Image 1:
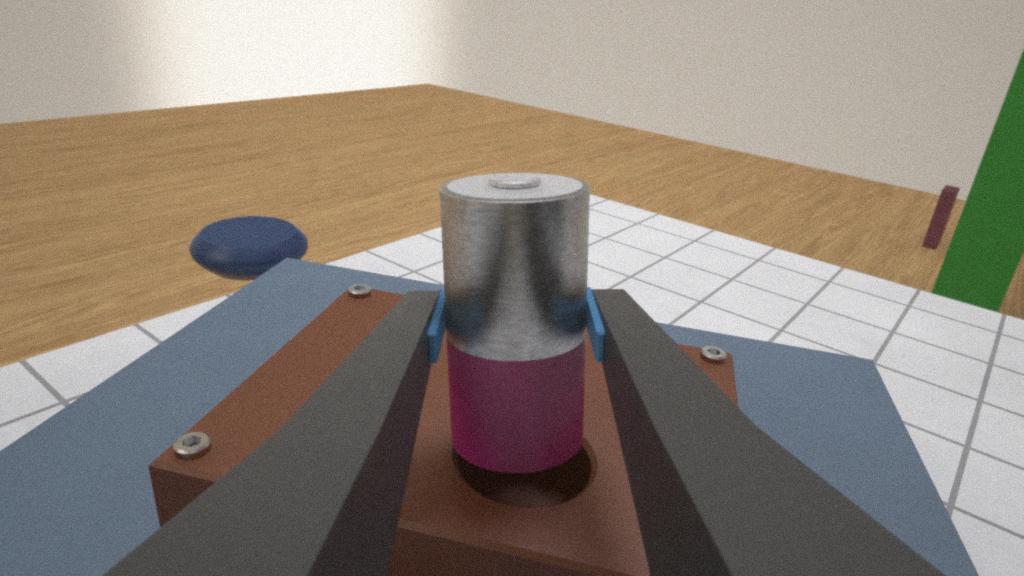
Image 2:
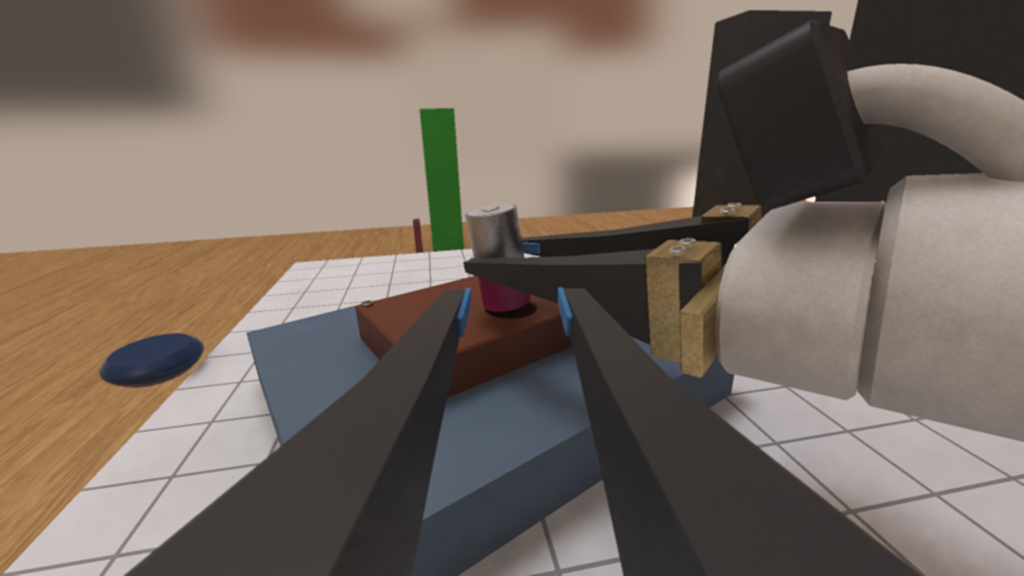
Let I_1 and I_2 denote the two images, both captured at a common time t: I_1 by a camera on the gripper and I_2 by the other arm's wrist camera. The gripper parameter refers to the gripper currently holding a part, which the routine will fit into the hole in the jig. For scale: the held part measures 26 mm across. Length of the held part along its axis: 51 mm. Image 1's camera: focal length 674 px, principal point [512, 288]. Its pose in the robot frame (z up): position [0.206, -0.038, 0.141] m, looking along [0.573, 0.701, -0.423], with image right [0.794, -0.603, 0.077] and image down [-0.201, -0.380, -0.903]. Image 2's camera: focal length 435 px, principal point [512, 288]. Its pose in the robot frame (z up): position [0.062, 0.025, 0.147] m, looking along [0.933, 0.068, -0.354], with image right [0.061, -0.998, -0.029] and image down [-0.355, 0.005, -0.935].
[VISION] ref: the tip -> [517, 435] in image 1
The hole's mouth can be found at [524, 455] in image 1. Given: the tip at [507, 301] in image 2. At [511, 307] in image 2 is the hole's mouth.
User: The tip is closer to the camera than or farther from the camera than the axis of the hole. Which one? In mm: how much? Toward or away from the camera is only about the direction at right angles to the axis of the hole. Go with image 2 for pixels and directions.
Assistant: closer, 0.5 mm

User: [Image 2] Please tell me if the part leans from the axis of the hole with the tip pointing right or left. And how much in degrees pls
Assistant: right, 7.6°

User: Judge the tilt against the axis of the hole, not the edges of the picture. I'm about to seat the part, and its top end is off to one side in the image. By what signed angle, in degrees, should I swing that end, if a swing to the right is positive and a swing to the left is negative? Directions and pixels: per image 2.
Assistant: 7.6°
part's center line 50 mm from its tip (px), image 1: [514, 184]
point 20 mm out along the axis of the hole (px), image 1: [533, 369]
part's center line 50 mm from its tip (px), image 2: [490, 209]
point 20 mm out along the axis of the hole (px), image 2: [510, 272]
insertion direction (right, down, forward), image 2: [0.03, 0.93, 0.35]
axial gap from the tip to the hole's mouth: 3.7 mm
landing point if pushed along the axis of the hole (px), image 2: [507, 308]
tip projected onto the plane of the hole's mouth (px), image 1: [515, 450]

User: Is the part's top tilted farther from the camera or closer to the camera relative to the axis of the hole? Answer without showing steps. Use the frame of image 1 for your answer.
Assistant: farther

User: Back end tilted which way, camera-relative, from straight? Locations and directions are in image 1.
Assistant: Away from the camera.
